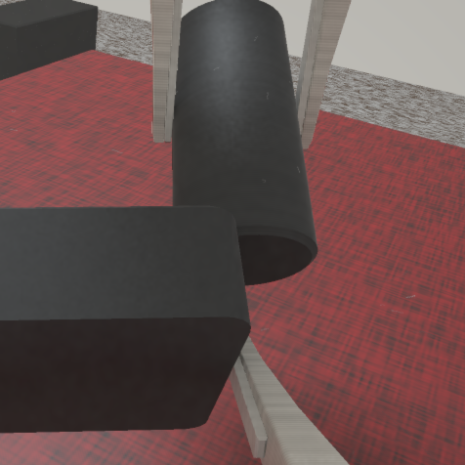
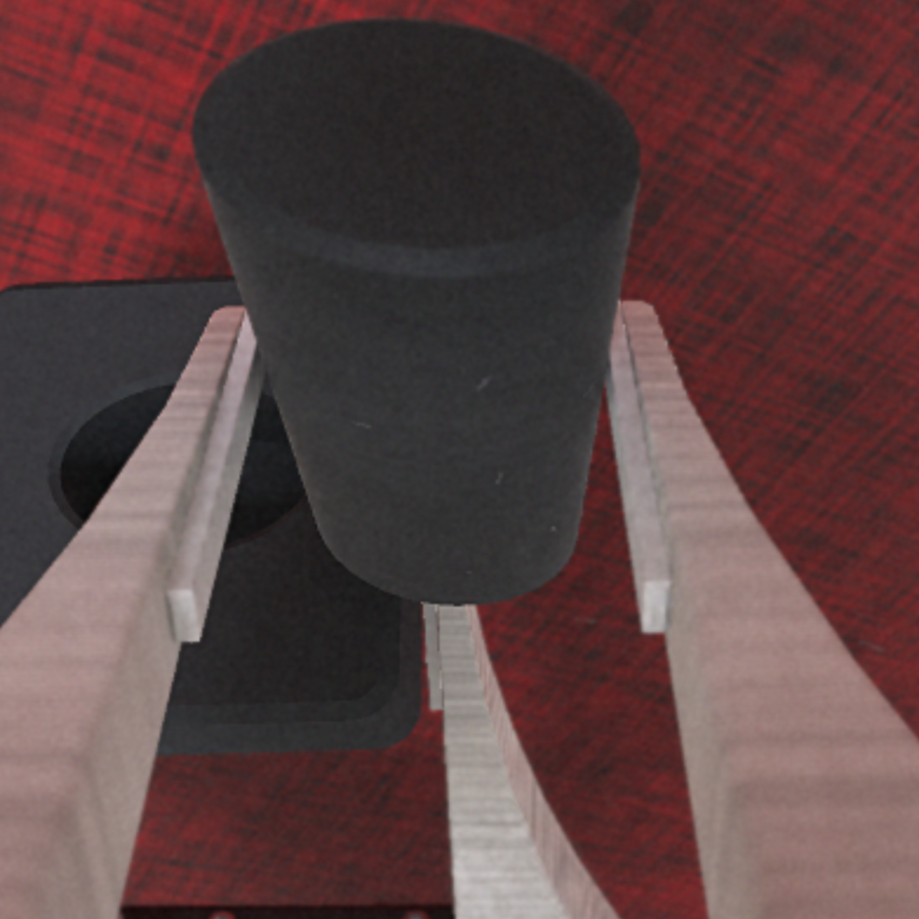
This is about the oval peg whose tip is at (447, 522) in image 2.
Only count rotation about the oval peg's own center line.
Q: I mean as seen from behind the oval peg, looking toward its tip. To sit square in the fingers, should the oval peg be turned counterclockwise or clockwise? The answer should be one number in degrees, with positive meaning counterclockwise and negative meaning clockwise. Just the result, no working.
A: 9
